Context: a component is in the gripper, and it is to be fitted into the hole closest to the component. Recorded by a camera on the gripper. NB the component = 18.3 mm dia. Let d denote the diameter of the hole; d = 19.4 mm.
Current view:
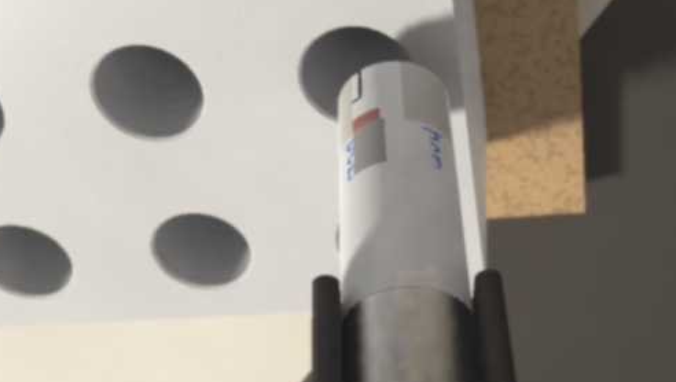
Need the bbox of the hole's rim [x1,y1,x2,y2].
[300, 27, 414, 124]

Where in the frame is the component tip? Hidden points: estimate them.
(393, 102)

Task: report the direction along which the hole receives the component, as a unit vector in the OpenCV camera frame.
[0.06, -0.65, 0.76]

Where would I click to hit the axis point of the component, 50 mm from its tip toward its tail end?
(409, 349)

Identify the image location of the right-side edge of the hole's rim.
(413, 86)

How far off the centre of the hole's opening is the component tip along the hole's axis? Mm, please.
6.4 mm

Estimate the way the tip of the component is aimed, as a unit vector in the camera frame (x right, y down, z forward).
[-0.05, -0.74, 0.67]

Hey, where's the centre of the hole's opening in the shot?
(357, 77)

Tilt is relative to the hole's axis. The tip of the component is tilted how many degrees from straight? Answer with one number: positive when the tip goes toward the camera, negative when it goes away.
+7°

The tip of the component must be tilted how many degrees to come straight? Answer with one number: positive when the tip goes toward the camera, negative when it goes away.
-7°

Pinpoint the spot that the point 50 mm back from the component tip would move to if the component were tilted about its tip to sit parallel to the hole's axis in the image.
(367, 317)

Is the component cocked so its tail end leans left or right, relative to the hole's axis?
Right

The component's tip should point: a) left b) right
b

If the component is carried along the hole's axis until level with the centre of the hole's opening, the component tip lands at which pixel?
(396, 81)
